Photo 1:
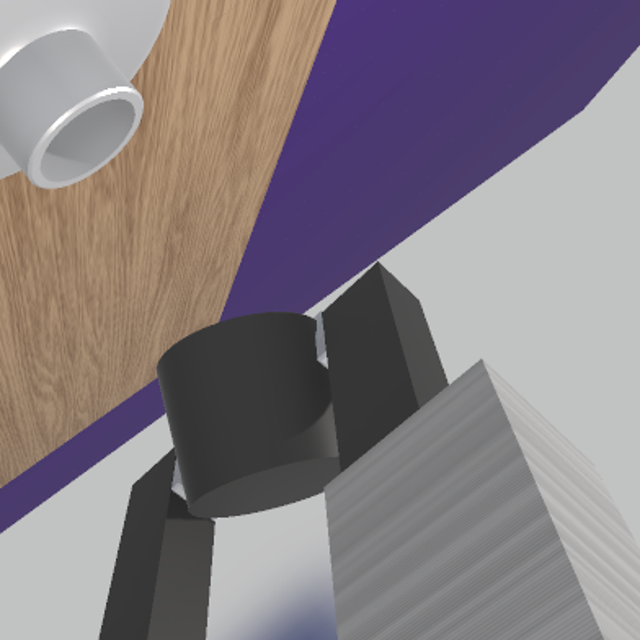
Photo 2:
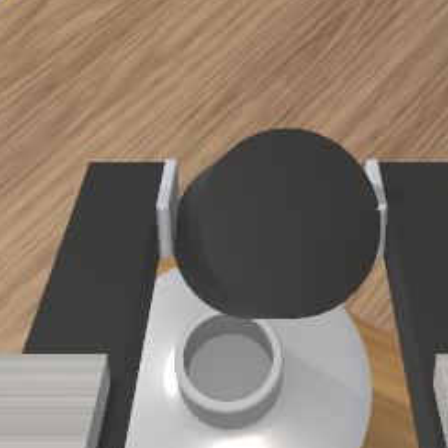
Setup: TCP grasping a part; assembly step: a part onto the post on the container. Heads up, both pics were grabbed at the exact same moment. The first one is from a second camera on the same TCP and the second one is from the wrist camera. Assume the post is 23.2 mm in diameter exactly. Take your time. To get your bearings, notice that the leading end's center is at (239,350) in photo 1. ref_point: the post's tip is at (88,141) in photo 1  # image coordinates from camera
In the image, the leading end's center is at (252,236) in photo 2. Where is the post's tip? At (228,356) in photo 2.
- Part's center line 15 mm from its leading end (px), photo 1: (262,433)
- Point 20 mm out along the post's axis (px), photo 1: (162,231)
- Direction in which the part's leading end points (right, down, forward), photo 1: [-0.26, -0.90, 0.36]
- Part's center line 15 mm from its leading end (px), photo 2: (275,227)
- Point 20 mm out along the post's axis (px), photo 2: (224,321)
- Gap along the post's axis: 42 mm
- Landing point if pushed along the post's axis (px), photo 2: (255,322)
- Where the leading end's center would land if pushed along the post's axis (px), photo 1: (91,169)
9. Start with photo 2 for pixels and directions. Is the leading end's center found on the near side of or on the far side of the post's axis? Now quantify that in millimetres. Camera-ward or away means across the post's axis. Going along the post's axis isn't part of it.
7 mm to the far side
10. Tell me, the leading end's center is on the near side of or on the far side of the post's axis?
Far side
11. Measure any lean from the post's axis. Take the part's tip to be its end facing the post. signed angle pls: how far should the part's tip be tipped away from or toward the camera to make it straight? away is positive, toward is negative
-22°
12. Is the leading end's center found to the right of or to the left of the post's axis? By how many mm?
6 mm right
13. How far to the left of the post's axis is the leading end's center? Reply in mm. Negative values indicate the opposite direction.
-6
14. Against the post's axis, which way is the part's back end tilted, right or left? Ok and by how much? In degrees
14 degrees right
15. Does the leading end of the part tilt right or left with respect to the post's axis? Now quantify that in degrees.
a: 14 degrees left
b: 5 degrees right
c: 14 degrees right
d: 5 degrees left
a
